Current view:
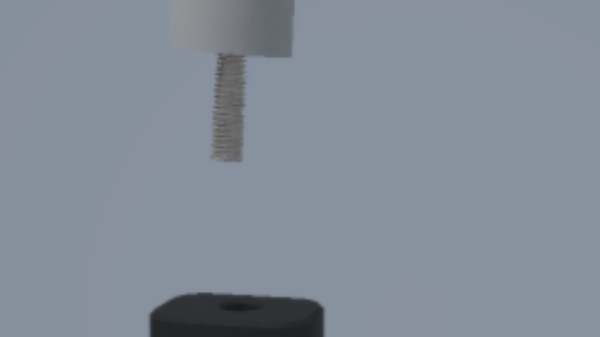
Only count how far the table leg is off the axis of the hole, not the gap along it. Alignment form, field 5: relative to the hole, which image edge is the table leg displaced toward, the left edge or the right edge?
Left edge
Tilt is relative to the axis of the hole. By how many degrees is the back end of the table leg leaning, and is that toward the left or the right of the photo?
3°, toward the right.
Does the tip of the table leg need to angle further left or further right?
Further right
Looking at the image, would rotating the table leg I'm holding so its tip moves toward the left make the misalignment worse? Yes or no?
Yes
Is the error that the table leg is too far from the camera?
Yes
